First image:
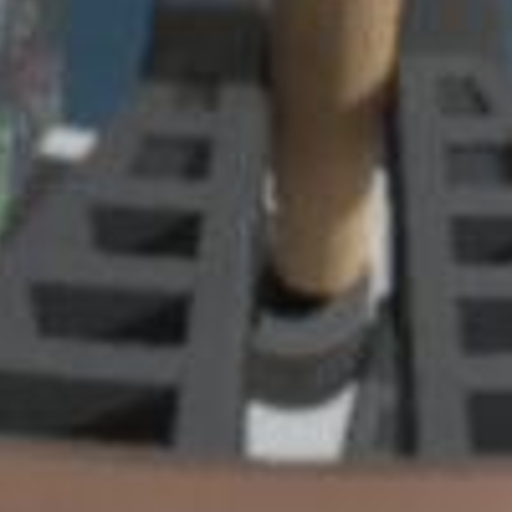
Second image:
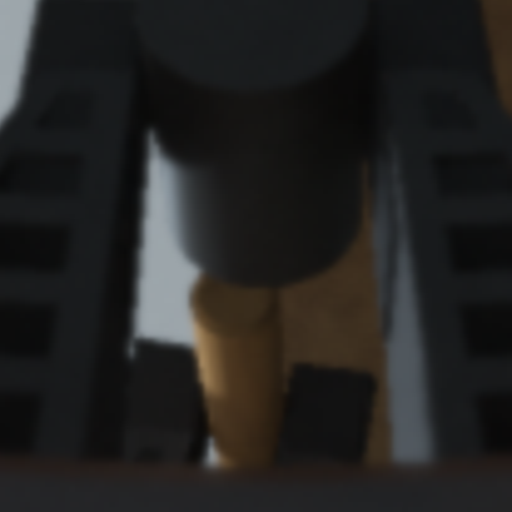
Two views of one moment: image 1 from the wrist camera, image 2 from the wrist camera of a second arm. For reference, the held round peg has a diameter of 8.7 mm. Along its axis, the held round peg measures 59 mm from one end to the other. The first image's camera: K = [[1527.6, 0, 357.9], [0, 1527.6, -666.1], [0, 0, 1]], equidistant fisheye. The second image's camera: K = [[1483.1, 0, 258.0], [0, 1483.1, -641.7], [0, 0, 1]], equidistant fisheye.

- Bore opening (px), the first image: [289, 280]
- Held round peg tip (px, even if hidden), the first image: [319, 255]
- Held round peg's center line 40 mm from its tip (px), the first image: [330, 61]
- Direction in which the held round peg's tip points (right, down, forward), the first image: [-0.04, 0.83, 0.56]
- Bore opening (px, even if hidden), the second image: [265, 209]
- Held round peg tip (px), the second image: [234, 295]
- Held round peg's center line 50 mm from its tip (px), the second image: [252, 457]
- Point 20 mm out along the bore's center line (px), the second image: [271, 313]
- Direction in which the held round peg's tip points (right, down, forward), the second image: [-0.03, -0.88, -0.48]
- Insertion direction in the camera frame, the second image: [-0.03, -0.91, -0.42]
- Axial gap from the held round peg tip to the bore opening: 14.2 mm
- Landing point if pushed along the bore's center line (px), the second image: [226, 219]
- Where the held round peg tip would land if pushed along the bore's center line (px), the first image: [319, 295]
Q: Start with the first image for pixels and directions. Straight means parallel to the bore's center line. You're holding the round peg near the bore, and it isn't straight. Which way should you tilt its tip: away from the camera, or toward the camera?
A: away
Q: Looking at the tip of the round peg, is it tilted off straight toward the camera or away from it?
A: Toward
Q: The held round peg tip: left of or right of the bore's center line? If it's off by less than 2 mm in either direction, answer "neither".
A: Right
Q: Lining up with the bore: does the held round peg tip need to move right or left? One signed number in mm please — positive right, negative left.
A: -3.0
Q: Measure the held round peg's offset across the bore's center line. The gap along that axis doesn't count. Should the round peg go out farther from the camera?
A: Yes
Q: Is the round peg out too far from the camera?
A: No
